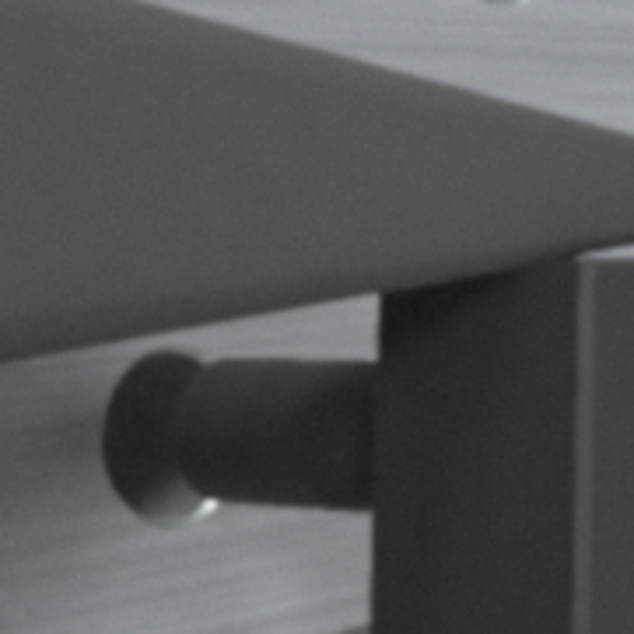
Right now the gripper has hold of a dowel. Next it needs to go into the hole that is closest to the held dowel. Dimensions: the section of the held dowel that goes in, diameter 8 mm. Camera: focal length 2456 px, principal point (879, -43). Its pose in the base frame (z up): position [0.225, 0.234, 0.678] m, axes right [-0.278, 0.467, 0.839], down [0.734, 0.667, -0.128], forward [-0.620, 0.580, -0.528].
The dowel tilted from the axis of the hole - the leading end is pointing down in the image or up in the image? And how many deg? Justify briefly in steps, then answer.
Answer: Leading end at (228, 429)
20 mm back along its center line: (501, 442)
If it were straight, that would be at (501, 419)
The difference has a component of 23.0 px down in the image
At about 19.82 px/mm, that's 23.0 / 19.82 = 1.2 mm
Its rear end leans asin(1.2 / 20) = 3° that way, so its leading end points up in the image
=> up, 3°

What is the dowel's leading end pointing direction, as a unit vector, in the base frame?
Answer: [-0.05, -0.03, -1.00]

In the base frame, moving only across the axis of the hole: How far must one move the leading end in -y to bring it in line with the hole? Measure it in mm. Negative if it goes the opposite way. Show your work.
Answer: Move down in the image ≈ 0.3 mm, along [0.82, 0.57, 0.00]
Move away from the camera ≈ 0.8 mm, along [-0.57, 0.82, 0.00]
y: 0.3 × 0.57 + 0.8 × 0.82 = 0.8 mm
=> -0.8

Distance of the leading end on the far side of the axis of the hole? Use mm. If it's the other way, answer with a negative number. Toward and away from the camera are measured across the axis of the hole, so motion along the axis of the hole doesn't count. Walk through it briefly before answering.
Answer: Leading end at (228, 429), hole at (173, 436)
Gap along the axis ≈ 5.3 mm
Pushed straight in, it lands at (163, 432)
Its miss has a component of 10.6 px toward the camera
Scale that way ≈ 13.75 px/mm
Offset = 10.6 / 13.75 = 0.8 mm
=> -0.8

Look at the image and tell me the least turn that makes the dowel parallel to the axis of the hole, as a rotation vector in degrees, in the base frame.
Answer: [2, -3, 0]

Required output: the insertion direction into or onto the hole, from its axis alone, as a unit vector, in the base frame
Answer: [0.00, 0.00, -1.00]
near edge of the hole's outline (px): (106, 438)
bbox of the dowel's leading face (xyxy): [172, 357, 282, 503]
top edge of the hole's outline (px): (174, 351)
